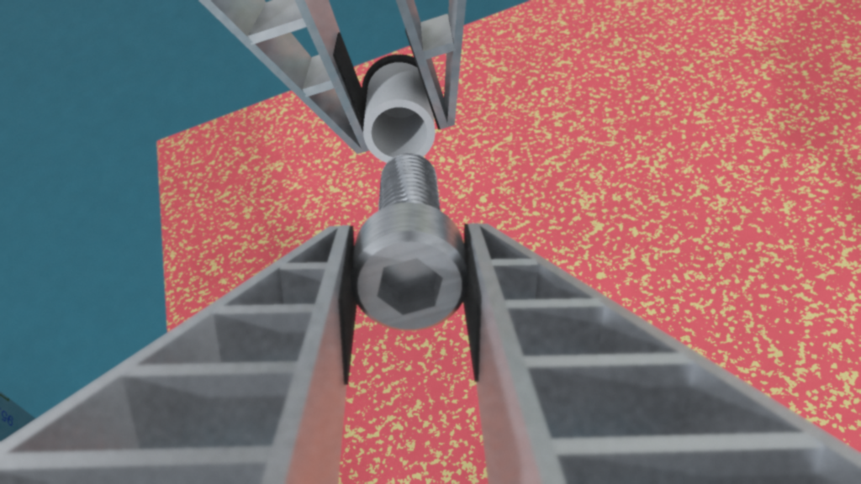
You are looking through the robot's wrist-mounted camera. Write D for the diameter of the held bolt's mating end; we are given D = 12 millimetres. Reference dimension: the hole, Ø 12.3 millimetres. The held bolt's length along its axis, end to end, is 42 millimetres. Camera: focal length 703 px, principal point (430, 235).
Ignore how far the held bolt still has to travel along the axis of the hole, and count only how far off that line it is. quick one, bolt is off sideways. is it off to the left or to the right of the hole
to the right

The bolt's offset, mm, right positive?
2 mm

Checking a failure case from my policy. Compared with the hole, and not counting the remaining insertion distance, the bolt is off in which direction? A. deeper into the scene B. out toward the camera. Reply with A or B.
A

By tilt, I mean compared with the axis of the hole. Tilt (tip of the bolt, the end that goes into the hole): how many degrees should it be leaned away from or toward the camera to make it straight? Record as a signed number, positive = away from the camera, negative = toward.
-5°
